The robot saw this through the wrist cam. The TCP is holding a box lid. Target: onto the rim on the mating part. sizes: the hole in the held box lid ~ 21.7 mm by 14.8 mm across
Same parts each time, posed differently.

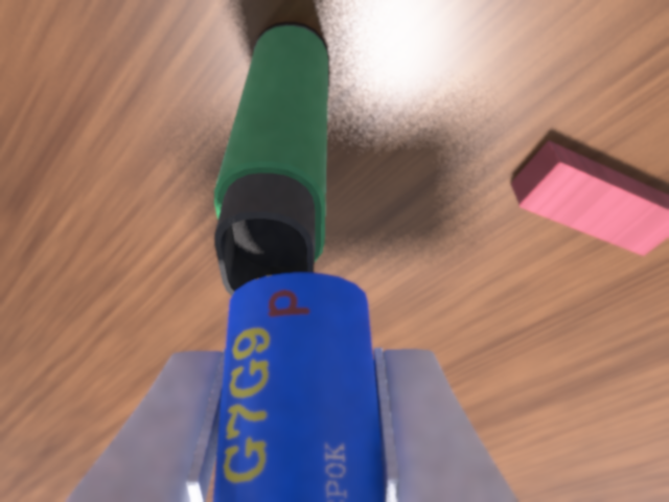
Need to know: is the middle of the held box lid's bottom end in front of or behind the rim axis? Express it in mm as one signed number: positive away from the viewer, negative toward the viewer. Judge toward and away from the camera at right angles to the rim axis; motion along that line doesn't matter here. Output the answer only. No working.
+1.2
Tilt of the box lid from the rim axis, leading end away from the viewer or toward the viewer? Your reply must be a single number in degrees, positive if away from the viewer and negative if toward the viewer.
-11
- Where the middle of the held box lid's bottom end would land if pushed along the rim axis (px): [304, 274]
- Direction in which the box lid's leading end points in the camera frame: [-0.05, -0.83, 0.56]

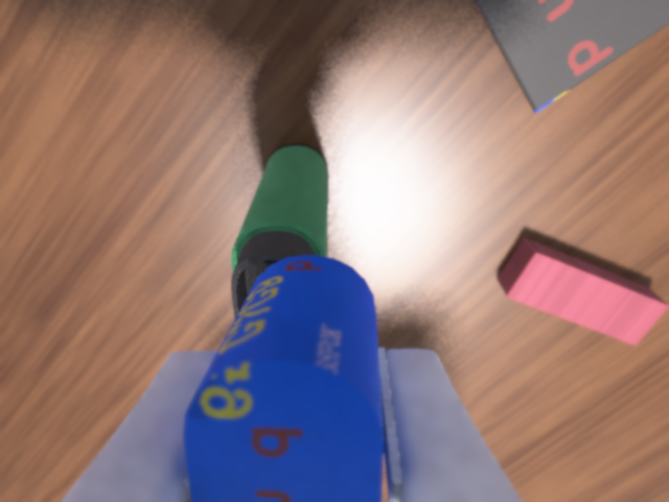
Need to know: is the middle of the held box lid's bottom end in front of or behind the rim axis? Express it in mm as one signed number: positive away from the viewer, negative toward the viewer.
-4.2
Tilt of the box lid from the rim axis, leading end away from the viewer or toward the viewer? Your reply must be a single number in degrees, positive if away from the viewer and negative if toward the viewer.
+7
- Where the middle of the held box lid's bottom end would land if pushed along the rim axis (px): [315, 291]
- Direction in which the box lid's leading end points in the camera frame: [0.05, -0.31, 0.95]

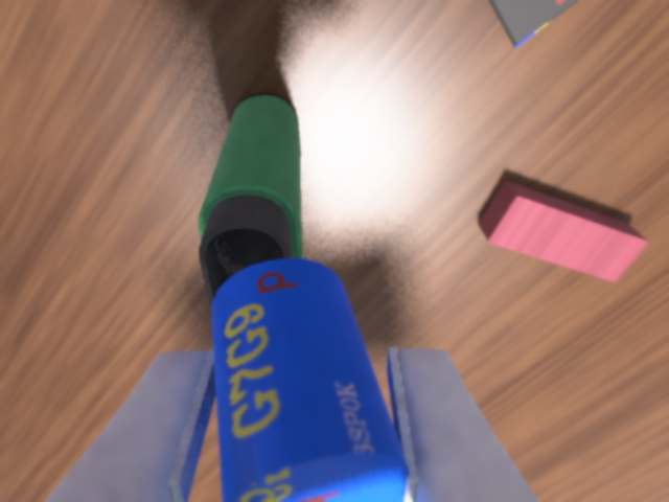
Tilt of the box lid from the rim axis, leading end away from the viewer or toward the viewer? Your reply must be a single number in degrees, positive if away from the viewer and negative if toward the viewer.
-5
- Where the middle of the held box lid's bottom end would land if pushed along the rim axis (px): [283, 276]
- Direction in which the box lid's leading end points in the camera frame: [-0.24, -0.61, 0.75]

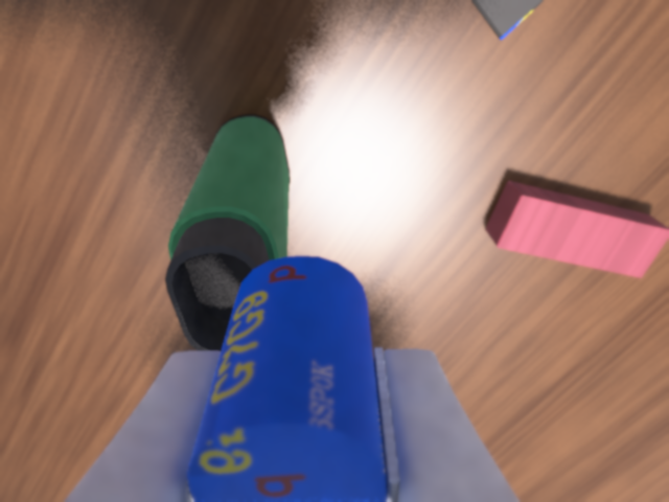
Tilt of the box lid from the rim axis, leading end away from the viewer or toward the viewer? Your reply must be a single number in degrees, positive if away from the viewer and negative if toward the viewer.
-1
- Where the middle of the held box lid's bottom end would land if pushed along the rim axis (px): [305, 308]
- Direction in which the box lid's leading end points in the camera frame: [-0.01, -0.51, 0.86]

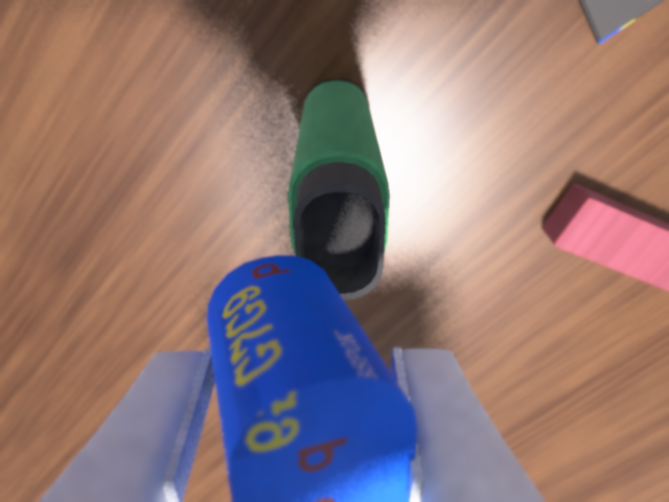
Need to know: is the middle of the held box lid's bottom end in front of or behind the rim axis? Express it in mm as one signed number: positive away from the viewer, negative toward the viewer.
+8.5
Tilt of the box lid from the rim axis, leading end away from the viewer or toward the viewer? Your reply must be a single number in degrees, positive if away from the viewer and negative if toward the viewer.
+8
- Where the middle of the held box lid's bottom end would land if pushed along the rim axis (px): [282, 287]
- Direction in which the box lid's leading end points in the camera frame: [-0.31, -0.38, 0.87]

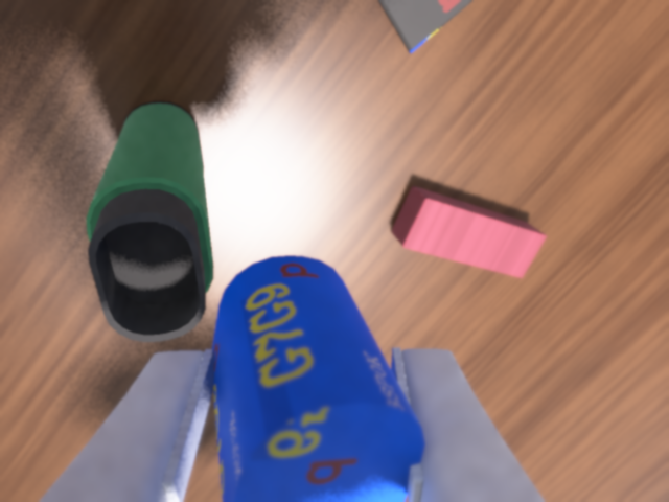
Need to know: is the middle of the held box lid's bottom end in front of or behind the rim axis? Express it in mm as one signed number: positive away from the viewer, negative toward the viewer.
+6.4
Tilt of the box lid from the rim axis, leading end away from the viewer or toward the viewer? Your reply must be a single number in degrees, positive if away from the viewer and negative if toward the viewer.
-1
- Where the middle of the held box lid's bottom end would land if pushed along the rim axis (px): [272, 304]
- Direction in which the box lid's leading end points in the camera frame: [-0.28, -0.46, 0.84]

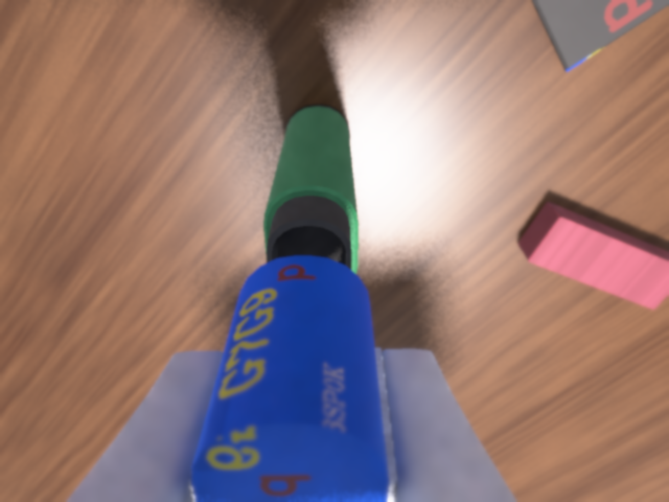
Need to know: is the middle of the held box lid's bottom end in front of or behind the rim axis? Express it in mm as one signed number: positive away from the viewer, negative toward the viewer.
0.0
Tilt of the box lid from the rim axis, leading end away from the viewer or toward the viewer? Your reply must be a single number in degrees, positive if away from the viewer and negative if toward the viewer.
0
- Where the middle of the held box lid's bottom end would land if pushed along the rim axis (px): [309, 274]
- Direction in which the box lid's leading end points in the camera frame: [-0.01, -0.51, 0.86]

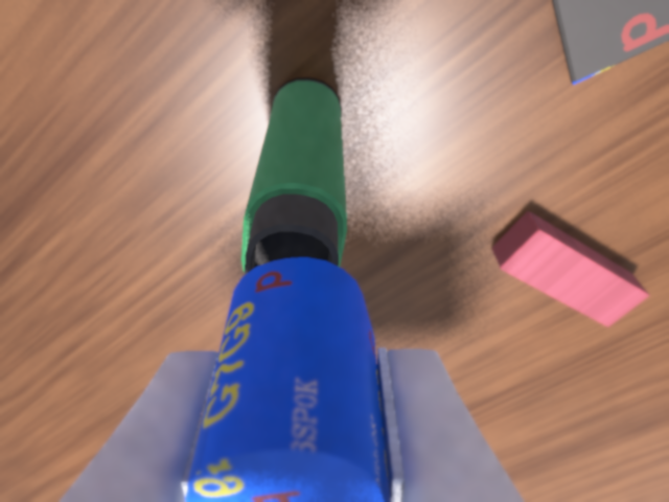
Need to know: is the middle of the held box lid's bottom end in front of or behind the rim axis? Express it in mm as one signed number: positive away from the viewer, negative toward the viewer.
+1.0
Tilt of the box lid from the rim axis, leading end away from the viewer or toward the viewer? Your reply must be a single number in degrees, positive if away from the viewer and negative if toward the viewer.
0
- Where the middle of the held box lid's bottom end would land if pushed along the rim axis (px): [308, 286]
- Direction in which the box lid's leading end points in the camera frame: [-0.02, -0.58, 0.81]
